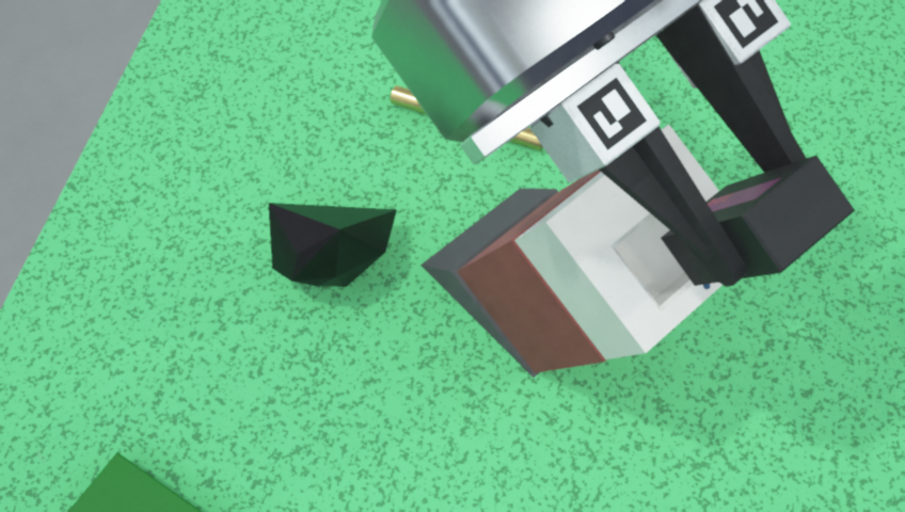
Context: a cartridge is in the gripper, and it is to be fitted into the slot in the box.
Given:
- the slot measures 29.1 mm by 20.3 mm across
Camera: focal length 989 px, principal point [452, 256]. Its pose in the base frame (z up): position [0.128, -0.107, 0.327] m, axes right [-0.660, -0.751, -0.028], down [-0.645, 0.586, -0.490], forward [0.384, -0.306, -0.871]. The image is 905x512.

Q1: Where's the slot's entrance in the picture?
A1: [675, 245]
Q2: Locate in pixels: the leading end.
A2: [709, 235]
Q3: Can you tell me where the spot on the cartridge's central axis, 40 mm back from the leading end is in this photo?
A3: [794, 214]
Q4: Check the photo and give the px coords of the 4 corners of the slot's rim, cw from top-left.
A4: [616, 246], [689, 186], [732, 243], [661, 305]
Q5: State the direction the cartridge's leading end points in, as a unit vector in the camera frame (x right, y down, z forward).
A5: [-0.23, 0.10, 0.97]
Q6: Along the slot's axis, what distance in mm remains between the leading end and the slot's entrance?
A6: 11 mm
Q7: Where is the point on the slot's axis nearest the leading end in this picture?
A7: [695, 237]
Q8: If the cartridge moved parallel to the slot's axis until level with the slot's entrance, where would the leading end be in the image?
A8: [688, 243]
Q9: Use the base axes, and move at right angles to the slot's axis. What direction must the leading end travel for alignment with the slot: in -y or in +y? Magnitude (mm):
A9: +y, 4 mm
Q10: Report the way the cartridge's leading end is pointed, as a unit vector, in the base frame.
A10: [0.46, -0.06, -0.89]
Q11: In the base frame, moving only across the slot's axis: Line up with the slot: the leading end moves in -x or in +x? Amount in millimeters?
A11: +x, 2 mm
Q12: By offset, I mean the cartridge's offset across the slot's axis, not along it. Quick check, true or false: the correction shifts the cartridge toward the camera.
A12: True
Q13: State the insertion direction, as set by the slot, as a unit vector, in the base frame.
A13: [0.43, 0.00, -0.90]
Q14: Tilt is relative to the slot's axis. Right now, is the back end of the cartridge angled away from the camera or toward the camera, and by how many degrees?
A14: Toward the camera, 3 degrees
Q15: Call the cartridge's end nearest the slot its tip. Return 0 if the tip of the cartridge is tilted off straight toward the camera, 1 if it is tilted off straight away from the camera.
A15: 1
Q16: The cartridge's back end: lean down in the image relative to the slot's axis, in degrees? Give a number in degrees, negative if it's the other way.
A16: 3
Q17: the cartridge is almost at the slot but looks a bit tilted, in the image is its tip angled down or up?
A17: its tip is angled up.
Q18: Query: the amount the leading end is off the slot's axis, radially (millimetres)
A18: 4 mm
